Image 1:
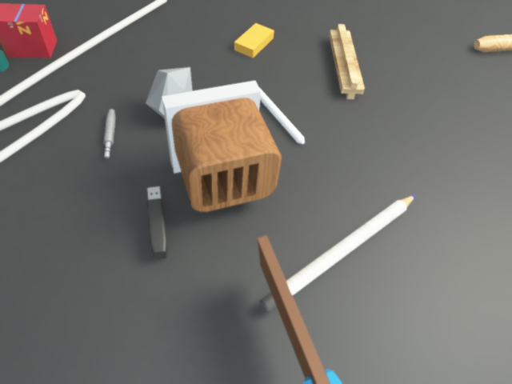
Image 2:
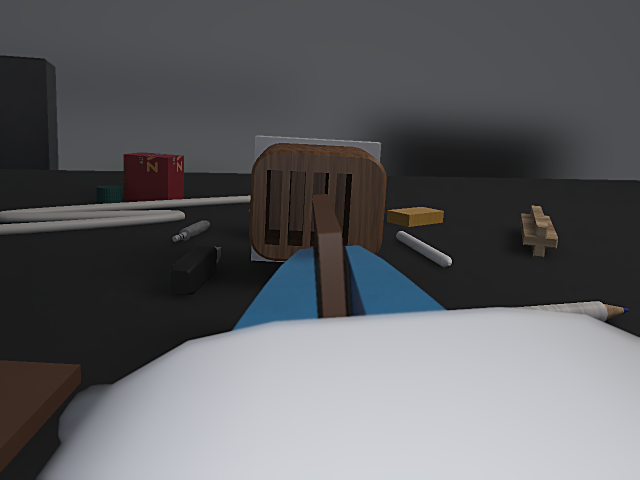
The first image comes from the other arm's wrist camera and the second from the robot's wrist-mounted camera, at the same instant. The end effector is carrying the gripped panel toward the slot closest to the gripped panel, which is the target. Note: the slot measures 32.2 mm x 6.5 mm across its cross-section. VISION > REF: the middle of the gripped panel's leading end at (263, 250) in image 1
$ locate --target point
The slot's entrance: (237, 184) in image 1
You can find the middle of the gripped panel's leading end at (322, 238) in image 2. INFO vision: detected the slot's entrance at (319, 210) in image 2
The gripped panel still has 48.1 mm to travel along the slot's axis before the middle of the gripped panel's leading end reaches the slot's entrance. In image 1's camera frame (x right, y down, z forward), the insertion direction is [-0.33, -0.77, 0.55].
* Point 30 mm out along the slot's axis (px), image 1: (253, 222)
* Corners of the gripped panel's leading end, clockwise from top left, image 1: (257, 238), (266, 235), (268, 262), (260, 265)
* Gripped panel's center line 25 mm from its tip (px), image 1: (279, 289)
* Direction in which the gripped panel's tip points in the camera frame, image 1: [-0.33, -0.74, 0.58]
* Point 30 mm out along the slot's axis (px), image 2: (321, 223)
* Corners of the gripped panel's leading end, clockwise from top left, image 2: (312, 194), (327, 193), (332, 280), (317, 281)
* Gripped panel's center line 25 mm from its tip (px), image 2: (324, 251)
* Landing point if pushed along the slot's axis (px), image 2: (319, 214)
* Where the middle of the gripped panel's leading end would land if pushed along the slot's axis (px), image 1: (237, 186)
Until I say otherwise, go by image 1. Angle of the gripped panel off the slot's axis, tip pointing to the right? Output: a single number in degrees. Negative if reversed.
-1
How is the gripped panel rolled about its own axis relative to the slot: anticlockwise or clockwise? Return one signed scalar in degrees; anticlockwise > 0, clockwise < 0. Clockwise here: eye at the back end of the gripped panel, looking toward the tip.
+7
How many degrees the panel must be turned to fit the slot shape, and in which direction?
7° clockwise
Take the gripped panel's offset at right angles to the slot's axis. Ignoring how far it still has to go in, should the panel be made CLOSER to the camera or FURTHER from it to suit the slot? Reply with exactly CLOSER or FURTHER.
CLOSER
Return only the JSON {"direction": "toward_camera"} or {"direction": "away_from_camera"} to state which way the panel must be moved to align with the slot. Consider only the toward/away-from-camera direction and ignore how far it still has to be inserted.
{"direction": "toward_camera"}
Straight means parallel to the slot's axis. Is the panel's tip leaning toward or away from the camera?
It's leaning away from the camera.
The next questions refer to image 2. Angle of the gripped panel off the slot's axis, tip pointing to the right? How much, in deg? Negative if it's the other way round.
0
